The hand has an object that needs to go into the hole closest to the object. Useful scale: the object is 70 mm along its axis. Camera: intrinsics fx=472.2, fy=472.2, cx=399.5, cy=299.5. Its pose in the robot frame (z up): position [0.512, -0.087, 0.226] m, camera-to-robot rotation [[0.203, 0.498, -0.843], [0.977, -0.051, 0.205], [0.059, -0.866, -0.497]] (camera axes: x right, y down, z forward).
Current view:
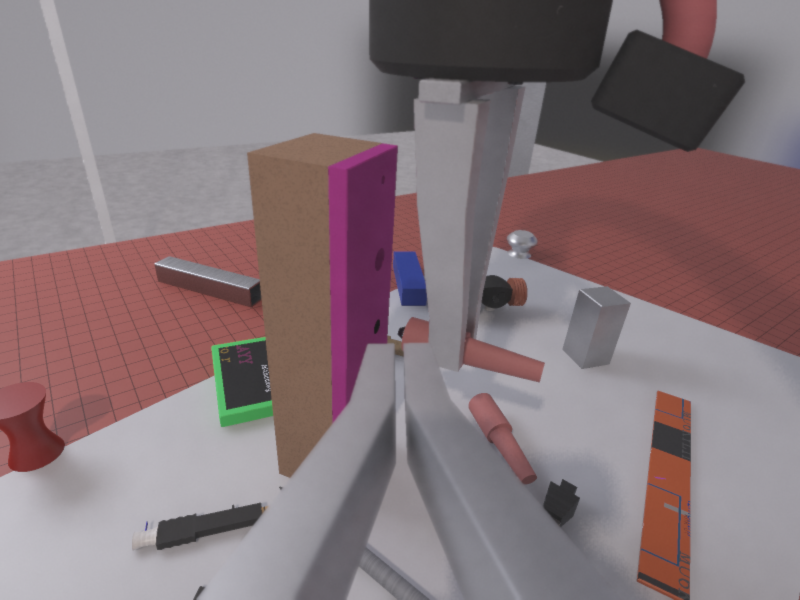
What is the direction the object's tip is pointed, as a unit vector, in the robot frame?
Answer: [-0.57, -0.82, 0.00]
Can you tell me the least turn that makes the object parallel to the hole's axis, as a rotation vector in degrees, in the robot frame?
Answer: [0, 0, 1]
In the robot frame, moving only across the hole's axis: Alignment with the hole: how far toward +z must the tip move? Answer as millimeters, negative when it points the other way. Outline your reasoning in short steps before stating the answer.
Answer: Move toward the bottom of the picture ≈ 0.6 mm, along [0.48, -0.32, -0.82]
Move away from the viewer ≈ 1.5 mm, along [-0.68, 0.45, -0.58]
z: 0.6 × -0.82 + 1.5 × -0.58 = -1.4 mm
Final answer: -1.4
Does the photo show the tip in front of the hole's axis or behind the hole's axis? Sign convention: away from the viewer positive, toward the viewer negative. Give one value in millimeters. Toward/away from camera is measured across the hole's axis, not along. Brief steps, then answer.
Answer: Tip at (399, 331), hole at (377, 326)
Gap along the axis ≈ 12.5 mm
Pushed straight in, it lands at (376, 325)
Its miss has a component of 1.0 px toward the viewer
Scale that way ≈ 0.65 px/mm
Offset = 1.0 / 0.65 = 1.5 mm
Final answer: -1.5
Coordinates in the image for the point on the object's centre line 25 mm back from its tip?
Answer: (447, 345)
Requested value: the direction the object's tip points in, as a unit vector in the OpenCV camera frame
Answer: [-0.92, -0.24, 0.31]
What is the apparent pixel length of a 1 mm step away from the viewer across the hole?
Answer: 0.6
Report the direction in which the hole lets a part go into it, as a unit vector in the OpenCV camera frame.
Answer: [-0.93, -0.23, 0.30]
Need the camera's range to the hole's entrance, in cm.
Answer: 24.0 cm
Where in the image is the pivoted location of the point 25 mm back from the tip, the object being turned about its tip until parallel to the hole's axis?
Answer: (447, 344)
